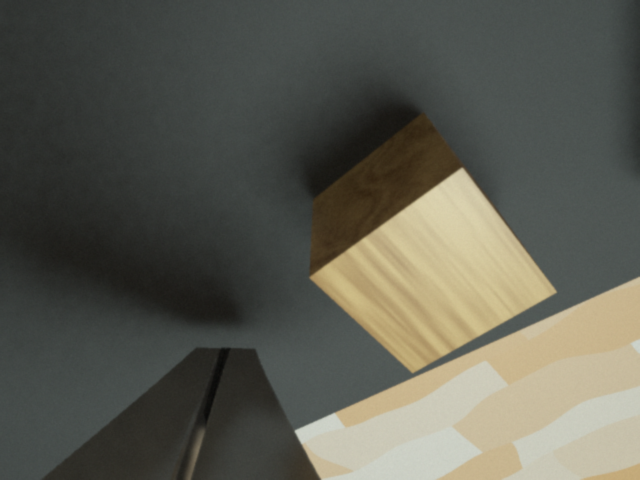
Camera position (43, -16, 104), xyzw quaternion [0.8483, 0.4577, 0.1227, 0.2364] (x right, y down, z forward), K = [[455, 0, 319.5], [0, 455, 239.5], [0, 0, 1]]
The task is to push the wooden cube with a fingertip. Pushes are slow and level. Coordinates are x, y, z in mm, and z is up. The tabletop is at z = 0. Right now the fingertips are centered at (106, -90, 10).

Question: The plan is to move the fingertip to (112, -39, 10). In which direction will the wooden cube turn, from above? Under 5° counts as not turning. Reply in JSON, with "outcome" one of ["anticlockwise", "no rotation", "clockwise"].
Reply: {"outcome": "anticlockwise"}

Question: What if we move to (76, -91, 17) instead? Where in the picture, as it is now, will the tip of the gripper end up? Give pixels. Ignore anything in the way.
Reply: (138, 297)

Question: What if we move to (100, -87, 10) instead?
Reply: (222, 335)
